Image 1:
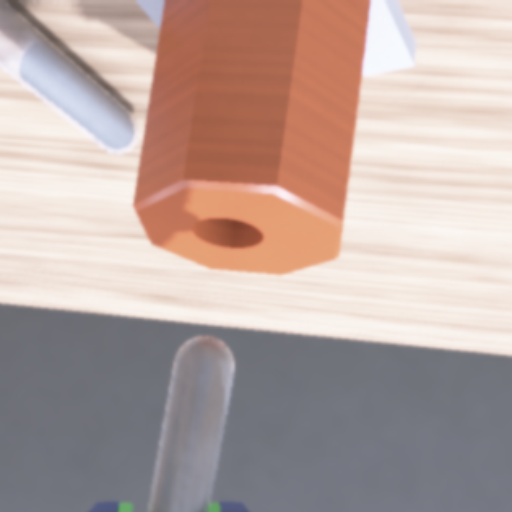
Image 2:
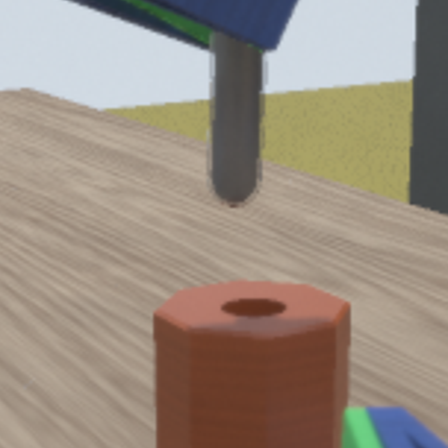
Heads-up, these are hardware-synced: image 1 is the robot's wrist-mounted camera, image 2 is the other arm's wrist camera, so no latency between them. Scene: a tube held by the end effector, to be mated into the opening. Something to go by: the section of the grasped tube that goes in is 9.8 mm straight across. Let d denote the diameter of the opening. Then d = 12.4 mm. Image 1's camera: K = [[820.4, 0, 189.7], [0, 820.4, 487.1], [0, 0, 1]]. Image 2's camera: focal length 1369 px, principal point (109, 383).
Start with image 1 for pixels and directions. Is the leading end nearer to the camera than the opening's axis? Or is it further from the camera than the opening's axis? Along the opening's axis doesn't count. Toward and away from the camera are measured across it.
Nearer
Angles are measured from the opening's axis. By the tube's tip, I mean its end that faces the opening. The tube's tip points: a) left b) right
b
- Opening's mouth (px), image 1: (227, 233)
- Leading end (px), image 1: (209, 338)
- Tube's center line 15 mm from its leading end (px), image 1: (193, 428)
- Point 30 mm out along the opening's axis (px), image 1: (203, 405)
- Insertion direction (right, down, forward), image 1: [0.14, -0.99, 0.10]
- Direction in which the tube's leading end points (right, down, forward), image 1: [0.18, -0.98, 0.07]
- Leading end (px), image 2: (233, 206)
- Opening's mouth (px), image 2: (253, 307)
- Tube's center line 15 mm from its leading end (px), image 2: (236, 124)
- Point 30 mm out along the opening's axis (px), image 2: (254, 147)
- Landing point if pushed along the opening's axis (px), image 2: (233, 310)
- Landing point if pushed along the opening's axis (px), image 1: (225, 222)
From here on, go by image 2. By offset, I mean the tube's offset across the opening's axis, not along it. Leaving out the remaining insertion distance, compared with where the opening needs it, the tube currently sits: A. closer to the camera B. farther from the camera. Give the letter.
A
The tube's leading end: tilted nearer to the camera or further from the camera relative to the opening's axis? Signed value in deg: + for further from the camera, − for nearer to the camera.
1.2
